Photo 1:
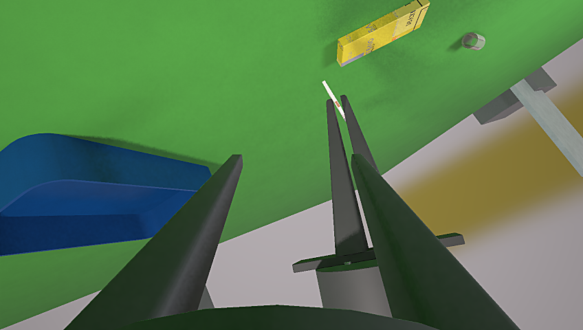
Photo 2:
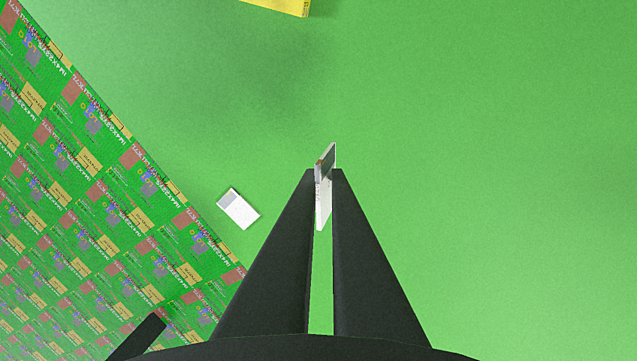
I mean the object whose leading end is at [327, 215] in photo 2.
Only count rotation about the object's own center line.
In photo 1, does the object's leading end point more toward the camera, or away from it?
toward
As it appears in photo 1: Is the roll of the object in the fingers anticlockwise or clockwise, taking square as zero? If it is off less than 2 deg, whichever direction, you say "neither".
anticlockwise
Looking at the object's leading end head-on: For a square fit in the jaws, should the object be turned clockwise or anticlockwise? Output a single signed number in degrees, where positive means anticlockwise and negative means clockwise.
-17
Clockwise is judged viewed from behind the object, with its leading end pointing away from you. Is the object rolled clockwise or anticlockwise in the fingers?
clockwise
